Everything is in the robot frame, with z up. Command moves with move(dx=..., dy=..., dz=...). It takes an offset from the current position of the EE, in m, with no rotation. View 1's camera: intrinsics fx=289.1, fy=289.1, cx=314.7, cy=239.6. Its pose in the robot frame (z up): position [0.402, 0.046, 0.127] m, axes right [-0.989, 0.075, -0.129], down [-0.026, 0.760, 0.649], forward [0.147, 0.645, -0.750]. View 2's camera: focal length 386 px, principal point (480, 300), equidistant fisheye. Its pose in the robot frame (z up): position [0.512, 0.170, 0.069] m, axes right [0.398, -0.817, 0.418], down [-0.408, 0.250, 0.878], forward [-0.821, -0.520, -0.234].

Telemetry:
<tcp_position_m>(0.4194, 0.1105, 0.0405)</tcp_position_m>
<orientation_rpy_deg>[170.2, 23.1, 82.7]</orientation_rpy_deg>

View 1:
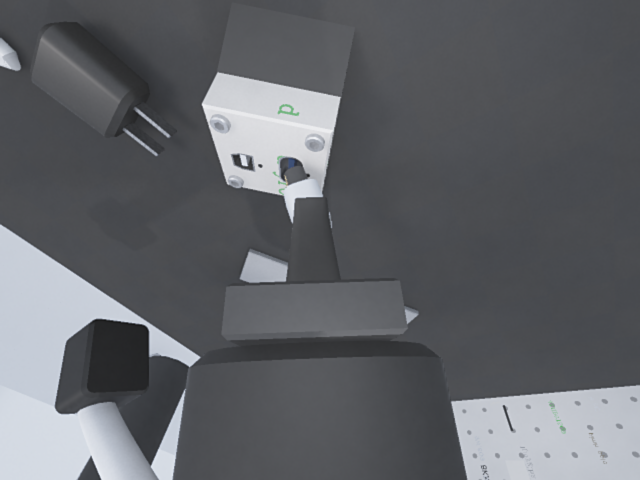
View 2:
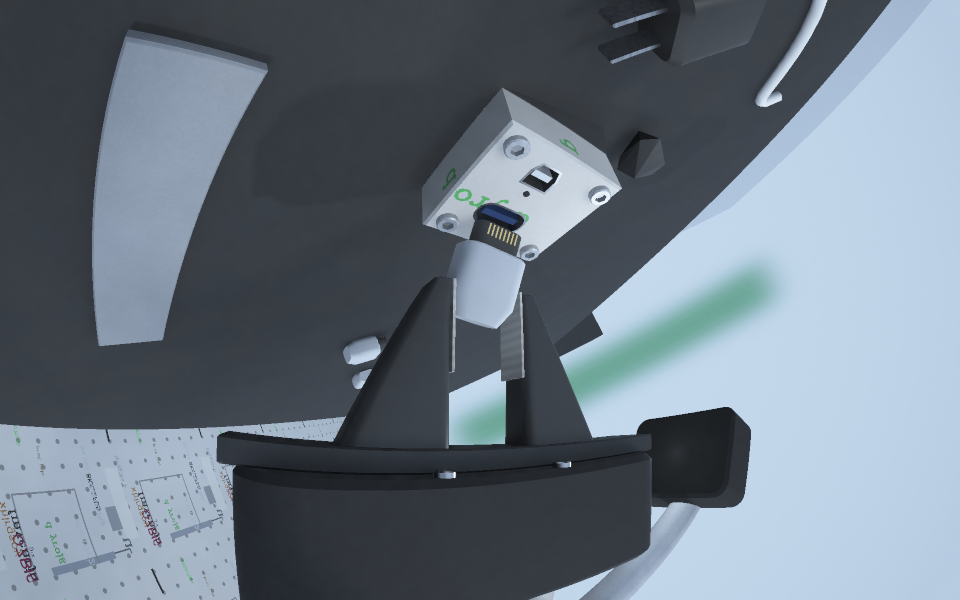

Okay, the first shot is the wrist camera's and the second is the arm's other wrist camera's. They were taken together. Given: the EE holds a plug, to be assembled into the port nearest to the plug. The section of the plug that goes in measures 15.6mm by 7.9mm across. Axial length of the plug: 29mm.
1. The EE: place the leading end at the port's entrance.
move(dx=0.0021, dy=-0.0010, dz=-0.0027)
